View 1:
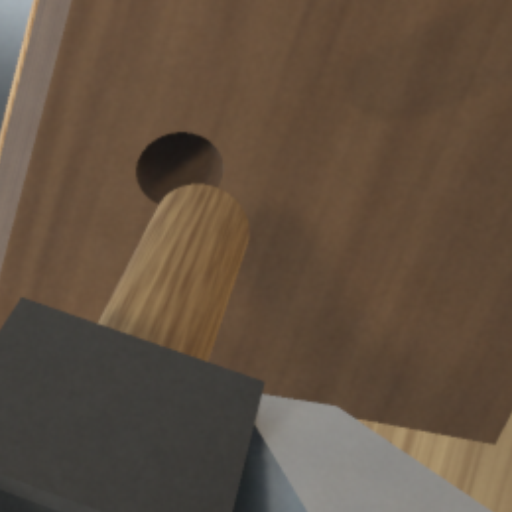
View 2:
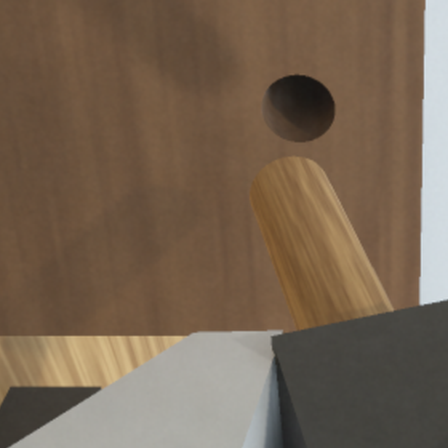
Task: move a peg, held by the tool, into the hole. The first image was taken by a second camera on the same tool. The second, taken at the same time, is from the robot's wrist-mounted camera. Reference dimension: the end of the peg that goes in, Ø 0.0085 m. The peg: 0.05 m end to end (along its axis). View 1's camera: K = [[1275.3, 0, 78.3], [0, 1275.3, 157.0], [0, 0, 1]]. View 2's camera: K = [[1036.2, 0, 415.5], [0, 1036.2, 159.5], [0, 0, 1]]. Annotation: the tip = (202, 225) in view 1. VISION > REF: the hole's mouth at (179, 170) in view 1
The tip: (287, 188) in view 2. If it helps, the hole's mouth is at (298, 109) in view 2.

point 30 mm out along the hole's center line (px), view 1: (211, 360)
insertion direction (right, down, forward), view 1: [-0.01, -0.49, 0.87]
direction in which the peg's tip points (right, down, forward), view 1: [0.26, -0.37, 0.89]
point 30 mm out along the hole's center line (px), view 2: (271, 240)
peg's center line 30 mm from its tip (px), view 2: (364, 366)
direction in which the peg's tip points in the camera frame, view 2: [-0.31, -0.47, 0.83]
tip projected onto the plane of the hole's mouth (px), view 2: (299, 131)
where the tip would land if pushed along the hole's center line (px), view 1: (188, 146)

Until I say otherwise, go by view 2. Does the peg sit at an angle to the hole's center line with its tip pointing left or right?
left

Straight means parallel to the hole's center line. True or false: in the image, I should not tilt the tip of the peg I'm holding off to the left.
True

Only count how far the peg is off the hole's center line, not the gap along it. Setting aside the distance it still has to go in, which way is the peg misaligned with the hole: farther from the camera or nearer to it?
Farther

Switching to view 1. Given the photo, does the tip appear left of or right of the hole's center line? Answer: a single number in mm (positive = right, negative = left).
1.2

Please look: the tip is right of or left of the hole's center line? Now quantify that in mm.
right, 1.2 mm
